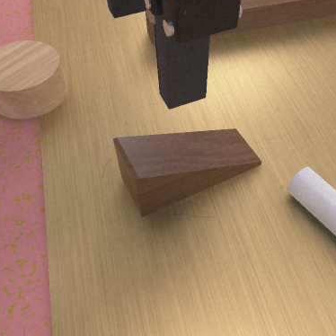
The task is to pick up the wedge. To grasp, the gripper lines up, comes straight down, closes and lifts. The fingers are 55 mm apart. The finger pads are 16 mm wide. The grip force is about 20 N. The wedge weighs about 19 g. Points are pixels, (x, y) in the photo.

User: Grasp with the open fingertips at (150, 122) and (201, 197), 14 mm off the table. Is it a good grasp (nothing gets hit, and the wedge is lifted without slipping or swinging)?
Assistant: Yes.
